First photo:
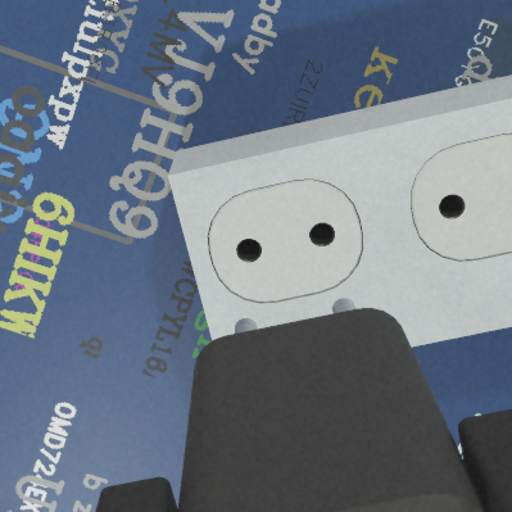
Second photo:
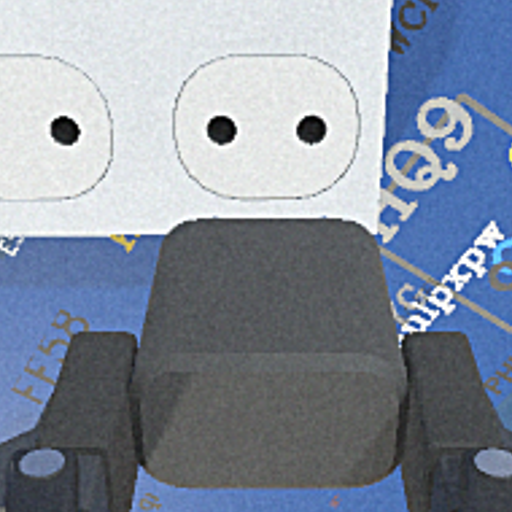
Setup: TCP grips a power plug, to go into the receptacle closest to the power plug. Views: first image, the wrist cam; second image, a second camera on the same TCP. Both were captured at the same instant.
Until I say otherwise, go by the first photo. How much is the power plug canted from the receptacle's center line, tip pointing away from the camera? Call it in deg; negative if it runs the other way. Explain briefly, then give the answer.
If it were straight, the power plug would be seen about 29° from end-on
It's seen about 29° from end-on
Its tail end leans 29 - 29 = 0°
=> 0
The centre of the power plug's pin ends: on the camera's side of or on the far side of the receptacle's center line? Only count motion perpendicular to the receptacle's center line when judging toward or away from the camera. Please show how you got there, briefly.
The first photo: tip at [294, 317], receptacle at [285, 242]
The second photo: tip at [269, 226], receptacle at [266, 130]
Let g be the gap along the axis, d the offset away from the first photo's camera, and s the offset to the right in the first photo
s ≈ -0.8 mm
In the first photo it looks 14.1 mm out along the axis: 0.39 g + 0.92 d + 0.01 s = 14.1
In the second photo it looks 16.4 mm out along the axis: 0.33 g - 0.94 d - 0.04 s = 16.4
Solving: g = 42.3 mm, d = -2.6 mm
=> Camera's side
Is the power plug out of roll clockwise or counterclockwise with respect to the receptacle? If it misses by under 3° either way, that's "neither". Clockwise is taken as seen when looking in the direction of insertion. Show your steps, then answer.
Across its tip, its midline runs from [235, 329] to [354, 305]
Matched to the receptacle, that would run from [235, 329] to [354, 304]
So it's rolled about 0°
=> neither
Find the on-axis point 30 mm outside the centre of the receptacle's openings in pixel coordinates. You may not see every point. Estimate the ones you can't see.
[295, 298]
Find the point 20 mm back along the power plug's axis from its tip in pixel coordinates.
[304, 378]
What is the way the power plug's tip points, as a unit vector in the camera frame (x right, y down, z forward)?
[0.01, -0.23, 0.97]
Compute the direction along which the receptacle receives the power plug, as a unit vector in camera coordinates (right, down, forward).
[0.01, -0.23, 0.97]
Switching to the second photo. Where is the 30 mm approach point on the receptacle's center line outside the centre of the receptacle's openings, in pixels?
[266, 184]
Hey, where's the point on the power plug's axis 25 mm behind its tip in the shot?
[269, 294]
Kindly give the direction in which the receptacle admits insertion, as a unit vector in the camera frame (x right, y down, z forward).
[0.00, -0.55, 0.83]
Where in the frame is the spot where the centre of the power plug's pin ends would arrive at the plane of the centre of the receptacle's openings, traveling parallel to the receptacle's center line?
[269, 142]
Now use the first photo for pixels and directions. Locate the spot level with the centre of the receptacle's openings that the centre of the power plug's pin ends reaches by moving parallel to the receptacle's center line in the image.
[281, 233]
